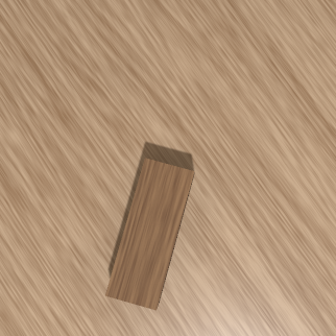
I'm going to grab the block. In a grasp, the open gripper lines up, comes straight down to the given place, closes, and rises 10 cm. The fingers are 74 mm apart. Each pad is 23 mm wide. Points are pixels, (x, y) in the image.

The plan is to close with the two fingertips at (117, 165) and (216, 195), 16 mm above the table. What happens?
It's held firmly, and lifts cleanly.
